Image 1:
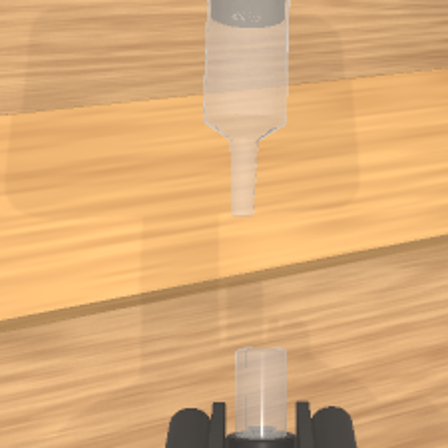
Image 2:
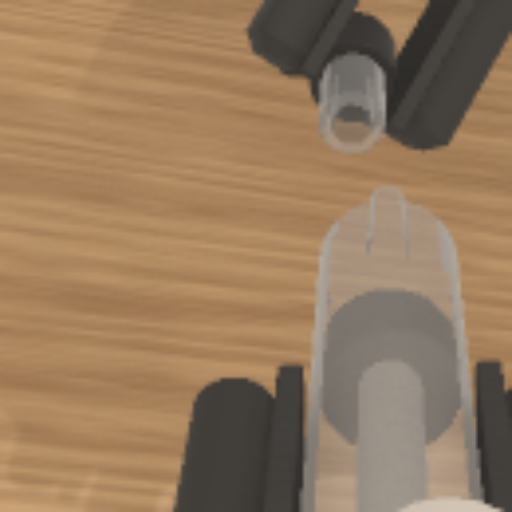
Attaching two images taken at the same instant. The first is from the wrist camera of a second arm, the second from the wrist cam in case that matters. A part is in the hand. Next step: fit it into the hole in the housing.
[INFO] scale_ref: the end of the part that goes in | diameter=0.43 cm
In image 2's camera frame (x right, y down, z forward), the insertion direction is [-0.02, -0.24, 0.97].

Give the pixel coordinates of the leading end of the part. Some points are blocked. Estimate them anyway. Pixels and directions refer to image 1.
(242, 215)
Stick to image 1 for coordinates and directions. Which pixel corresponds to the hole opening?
(261, 348)
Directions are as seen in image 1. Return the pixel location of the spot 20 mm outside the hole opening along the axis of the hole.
(262, 218)
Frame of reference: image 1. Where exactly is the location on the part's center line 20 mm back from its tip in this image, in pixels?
(245, 88)
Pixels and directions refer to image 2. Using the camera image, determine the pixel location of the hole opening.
(352, 124)
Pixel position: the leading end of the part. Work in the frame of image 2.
(387, 200)
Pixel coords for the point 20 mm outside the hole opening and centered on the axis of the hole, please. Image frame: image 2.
(349, 201)
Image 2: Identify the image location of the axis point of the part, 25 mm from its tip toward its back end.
(389, 315)
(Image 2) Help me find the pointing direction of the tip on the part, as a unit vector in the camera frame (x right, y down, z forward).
[-0.01, -0.21, 0.98]
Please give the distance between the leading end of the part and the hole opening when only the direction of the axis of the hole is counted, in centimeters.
2.01 cm
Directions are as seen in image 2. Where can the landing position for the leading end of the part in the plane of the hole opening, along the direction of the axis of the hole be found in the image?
(386, 122)
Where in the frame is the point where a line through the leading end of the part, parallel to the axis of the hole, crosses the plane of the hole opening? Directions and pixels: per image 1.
(240, 349)
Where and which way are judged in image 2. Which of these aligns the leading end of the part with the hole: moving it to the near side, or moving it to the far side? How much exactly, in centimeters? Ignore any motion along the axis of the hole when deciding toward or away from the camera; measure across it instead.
far side, 0.02 cm
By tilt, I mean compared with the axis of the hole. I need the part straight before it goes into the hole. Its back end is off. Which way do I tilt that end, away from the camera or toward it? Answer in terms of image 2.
Away from the camera.
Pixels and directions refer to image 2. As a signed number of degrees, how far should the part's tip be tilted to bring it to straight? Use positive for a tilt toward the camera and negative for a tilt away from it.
+2°
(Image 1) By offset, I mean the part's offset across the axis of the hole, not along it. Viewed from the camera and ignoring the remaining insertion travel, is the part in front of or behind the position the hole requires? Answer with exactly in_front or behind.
in_front
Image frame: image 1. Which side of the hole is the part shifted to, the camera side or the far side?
The camera side, 2.3 mm.
